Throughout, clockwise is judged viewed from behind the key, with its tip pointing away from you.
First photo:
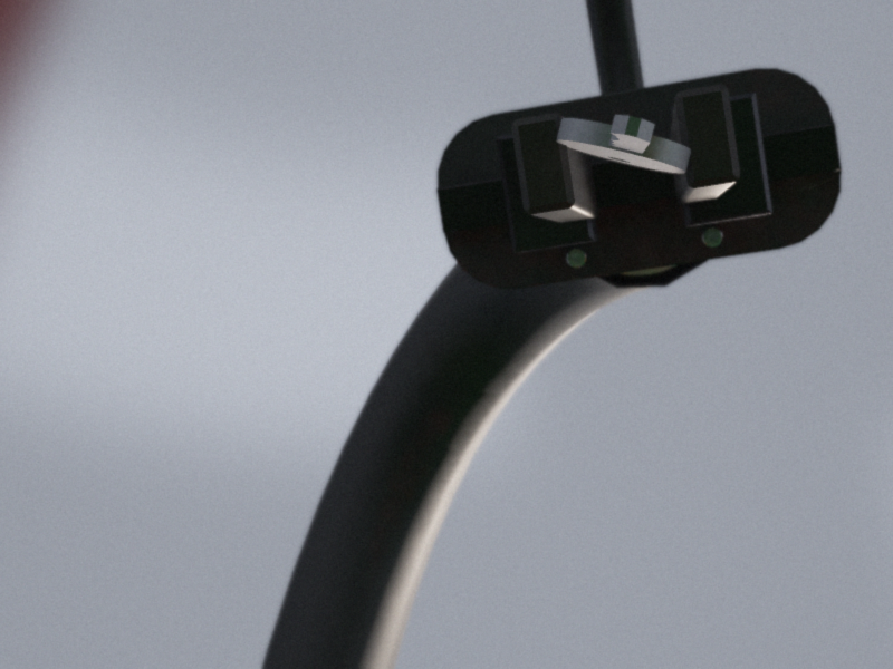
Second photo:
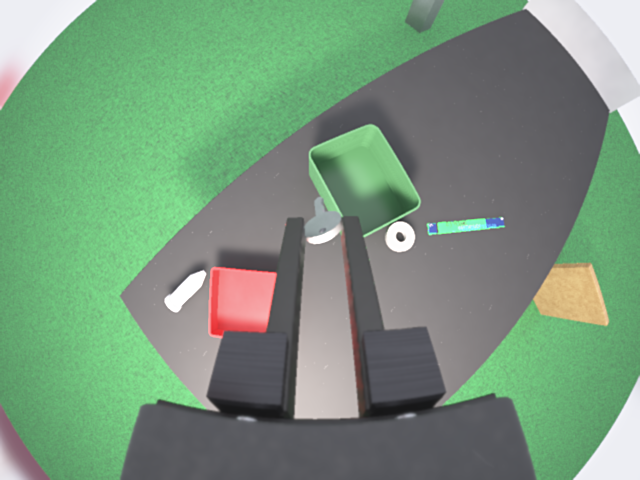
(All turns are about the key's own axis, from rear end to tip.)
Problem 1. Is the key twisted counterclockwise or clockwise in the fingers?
Counterclockwise
